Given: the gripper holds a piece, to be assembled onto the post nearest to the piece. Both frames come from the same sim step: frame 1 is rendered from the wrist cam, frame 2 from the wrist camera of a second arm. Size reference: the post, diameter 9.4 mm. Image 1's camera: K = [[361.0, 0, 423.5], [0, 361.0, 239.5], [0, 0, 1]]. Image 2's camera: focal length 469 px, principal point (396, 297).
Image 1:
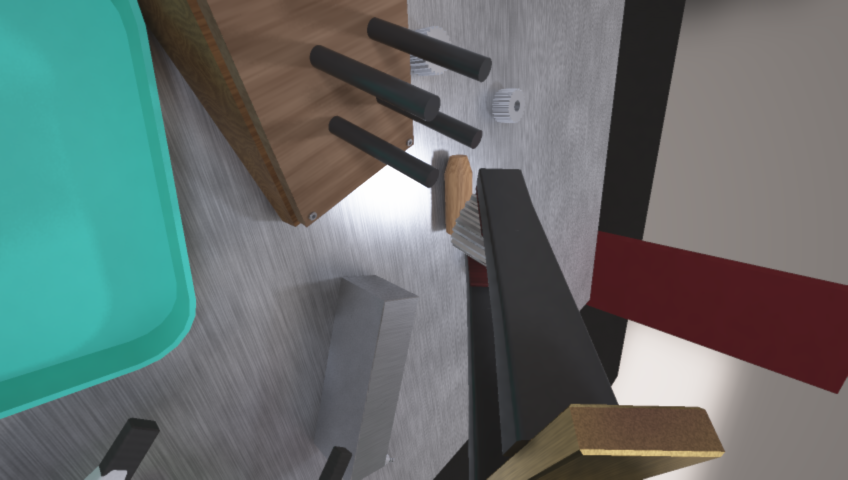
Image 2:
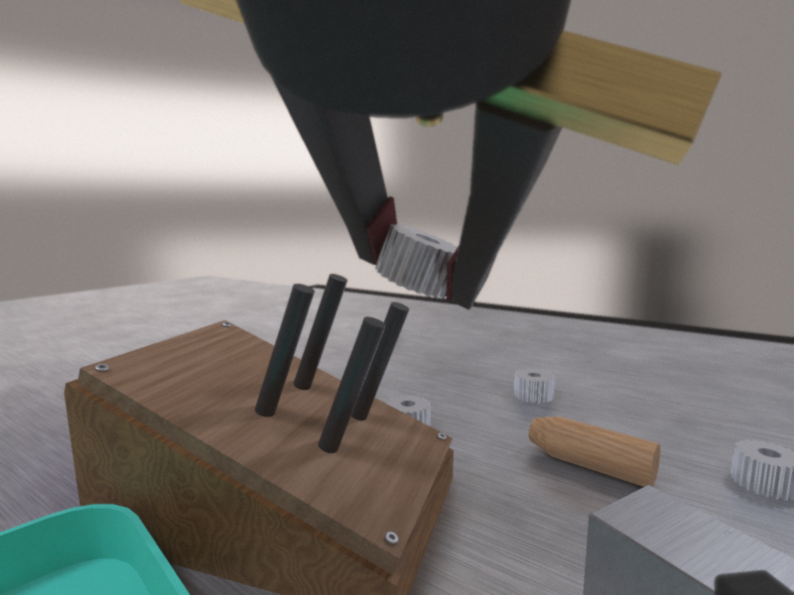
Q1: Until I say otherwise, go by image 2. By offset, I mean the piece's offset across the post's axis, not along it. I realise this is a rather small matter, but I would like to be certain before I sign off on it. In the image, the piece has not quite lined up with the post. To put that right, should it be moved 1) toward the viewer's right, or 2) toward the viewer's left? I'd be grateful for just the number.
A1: 2
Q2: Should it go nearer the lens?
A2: No
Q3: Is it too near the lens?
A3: Yes
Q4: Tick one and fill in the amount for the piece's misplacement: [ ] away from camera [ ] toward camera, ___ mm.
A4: Toward camera, 2.5 mm
